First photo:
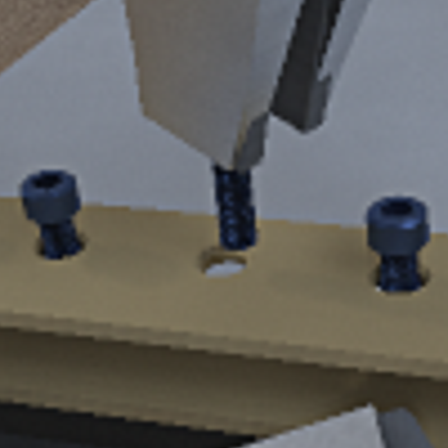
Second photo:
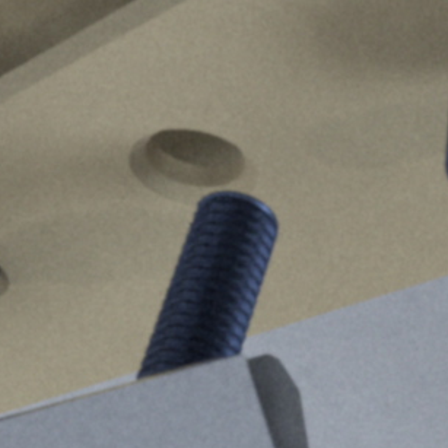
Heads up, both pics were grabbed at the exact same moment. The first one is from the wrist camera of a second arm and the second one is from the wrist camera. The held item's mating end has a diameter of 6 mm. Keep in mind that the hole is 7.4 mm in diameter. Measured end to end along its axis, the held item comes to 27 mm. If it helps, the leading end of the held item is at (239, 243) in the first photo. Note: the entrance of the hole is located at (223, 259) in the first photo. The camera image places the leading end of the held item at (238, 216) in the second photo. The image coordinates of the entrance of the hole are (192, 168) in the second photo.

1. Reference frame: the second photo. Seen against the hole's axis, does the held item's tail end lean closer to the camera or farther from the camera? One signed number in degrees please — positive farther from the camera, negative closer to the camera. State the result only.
-4
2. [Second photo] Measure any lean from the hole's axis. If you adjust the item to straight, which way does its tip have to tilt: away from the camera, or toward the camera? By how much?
Toward the camera, 4 degrees
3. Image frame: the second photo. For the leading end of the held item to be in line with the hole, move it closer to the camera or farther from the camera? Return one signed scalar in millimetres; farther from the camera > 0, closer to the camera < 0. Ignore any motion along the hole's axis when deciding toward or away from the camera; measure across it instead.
1.8
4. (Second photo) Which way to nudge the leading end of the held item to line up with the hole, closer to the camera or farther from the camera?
farther
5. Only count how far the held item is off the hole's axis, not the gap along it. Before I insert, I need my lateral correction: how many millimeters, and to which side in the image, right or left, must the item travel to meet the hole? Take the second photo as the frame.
3.8 mm, left
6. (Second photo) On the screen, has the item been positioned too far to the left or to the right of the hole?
It has been positioned too far to the right.
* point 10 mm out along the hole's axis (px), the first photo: (215, 205)
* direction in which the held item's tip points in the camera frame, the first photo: [0.08, 0.87, 0.48]
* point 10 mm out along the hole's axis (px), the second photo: (168, 285)
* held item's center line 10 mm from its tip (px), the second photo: (200, 331)
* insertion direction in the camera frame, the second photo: [0.24, -0.78, 0.57]
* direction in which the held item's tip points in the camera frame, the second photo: [0.35, -0.72, 0.60]
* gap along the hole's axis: 4.5 mm
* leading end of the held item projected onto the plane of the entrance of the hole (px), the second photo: (247, 164)
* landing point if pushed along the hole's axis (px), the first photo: (242, 267)
